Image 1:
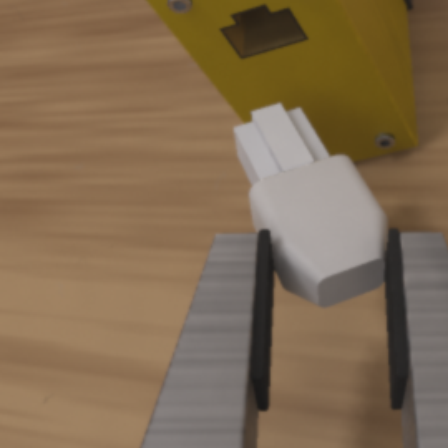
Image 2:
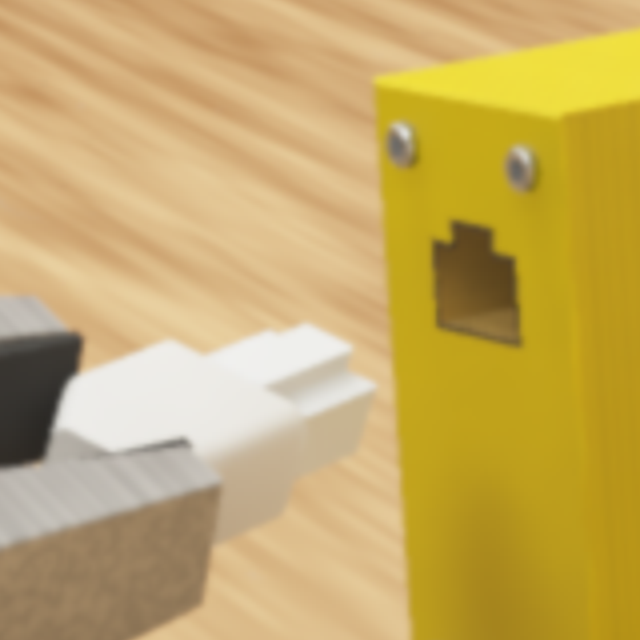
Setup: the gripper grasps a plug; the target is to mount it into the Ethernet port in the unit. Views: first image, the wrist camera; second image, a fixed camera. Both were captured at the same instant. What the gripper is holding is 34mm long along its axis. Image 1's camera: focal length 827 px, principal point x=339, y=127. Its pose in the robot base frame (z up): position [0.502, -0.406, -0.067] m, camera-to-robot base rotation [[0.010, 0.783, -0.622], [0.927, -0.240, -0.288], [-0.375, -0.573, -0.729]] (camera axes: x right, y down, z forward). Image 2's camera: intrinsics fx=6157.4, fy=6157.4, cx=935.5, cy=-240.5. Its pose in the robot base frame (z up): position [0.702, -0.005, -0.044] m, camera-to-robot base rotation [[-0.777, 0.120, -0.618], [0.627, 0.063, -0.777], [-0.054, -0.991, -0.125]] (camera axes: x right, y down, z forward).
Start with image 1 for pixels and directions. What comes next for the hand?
Tilt the plug's rear end 22° left and 12° farther from the camera, pivoting on its tip. Twist it 22° counterclockwise, as seen from its rear end. Move the plug 1.7 mm left and 5.9 mm closer to the camera. Then push it straight in.
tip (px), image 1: x=268, y=131
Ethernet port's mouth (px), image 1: x=264, y=34
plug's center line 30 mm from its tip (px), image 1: x=339, y=260
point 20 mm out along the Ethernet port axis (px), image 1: x=258, y=123
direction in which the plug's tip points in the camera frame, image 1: [-0.40, -0.61, 0.69]
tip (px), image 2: x=315, y=390
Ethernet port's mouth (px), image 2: x=476, y=292
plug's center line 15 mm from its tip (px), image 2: x=222, y=430
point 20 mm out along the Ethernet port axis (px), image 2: x=288, y=332
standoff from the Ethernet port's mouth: 16.8 mm
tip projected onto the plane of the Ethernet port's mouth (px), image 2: x=472, y=356
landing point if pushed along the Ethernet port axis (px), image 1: x=272, y=58
